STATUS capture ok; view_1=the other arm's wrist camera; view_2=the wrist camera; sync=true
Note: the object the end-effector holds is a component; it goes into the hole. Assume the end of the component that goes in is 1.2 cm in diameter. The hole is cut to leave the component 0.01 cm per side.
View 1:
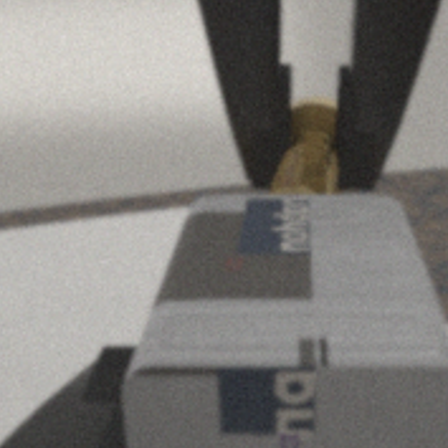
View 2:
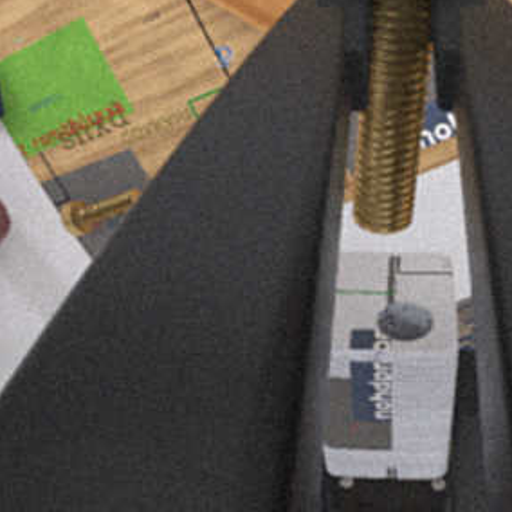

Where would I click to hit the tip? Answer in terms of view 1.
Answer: (295, 218)
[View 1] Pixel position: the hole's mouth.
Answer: (327, 257)
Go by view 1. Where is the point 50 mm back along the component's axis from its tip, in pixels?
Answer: (314, 152)
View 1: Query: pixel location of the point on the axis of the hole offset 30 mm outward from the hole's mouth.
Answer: (321, 199)
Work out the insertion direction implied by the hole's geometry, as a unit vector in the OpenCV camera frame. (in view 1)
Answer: [0.00, 0.45, -0.89]
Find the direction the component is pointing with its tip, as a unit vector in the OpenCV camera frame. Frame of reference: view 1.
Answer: [-0.09, 0.45, -0.89]
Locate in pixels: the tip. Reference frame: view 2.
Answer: (382, 217)
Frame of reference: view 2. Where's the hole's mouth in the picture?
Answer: (405, 321)
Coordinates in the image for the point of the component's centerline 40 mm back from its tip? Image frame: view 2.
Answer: (399, 24)
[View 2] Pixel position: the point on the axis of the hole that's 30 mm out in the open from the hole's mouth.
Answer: (406, 211)
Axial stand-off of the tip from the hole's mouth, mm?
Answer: 26.6 mm
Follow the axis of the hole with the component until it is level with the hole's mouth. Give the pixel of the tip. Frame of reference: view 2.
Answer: (384, 312)
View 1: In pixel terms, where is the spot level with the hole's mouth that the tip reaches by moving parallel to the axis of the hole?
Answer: (294, 273)
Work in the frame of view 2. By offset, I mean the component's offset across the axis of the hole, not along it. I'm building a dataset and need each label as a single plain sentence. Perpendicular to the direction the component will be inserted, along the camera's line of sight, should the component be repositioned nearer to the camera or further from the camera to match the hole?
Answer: It should be repositioned nearer to the camera.
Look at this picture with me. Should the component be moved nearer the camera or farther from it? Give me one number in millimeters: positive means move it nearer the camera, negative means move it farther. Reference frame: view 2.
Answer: +2.7 mm
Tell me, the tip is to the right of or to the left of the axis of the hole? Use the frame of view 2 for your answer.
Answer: left
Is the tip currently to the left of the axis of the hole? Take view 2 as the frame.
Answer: yes
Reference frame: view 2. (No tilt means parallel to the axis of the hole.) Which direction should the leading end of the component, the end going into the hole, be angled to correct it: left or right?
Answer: right
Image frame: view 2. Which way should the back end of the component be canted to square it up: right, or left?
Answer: It should be canted left.
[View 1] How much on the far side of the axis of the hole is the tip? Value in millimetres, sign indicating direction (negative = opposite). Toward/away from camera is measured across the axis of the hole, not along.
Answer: 2.3
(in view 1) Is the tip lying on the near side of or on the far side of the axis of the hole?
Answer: far side
